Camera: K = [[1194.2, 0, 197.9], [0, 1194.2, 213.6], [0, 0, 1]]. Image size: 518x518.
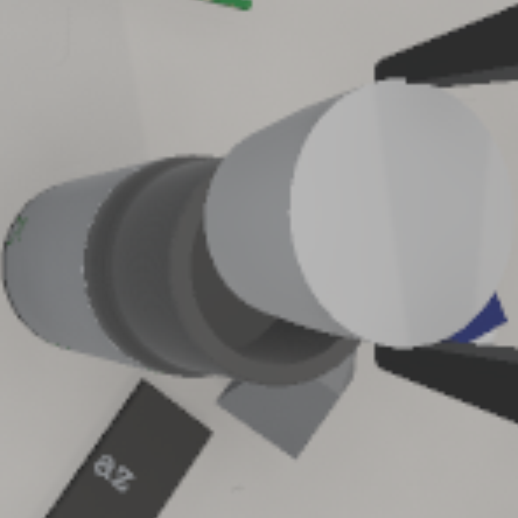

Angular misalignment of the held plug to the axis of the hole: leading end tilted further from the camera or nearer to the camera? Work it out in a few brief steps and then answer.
If it were straight, the held plug would be seen about 26° from end-on
It's seen about 30° from end-on
Its back end leans 30 - 26 = 4° further from the camera, so its leading end points nearer to the camera
So: Nearer
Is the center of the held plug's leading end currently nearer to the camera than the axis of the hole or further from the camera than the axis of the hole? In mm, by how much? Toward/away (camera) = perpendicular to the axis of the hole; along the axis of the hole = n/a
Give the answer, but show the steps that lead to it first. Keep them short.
Leading end at (291, 220), hole at (282, 266)
Gap along the axis ≈ 17.7 mm
Pushed straight in, it lands at (235, 224)
Its miss has a component of 45.9 px nearer to the camera
Scale that way ≈ 6.53 px/mm
Offset = 45.9 / 6.53 = 7.0 mm
So: 7.0 mm nearer
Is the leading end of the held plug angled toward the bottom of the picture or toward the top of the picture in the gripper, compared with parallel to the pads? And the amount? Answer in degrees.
2° down
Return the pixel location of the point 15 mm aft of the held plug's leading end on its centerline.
(356, 216)
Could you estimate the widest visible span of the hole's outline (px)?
196
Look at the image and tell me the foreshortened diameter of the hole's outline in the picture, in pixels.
176
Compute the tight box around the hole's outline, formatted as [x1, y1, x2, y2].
[190, 168, 368, 365]
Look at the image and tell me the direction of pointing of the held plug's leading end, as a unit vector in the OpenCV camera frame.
[-0.42, 0.04, 0.90]
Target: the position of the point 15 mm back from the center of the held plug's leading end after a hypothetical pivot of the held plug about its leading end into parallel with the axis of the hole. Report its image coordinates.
(349, 216)
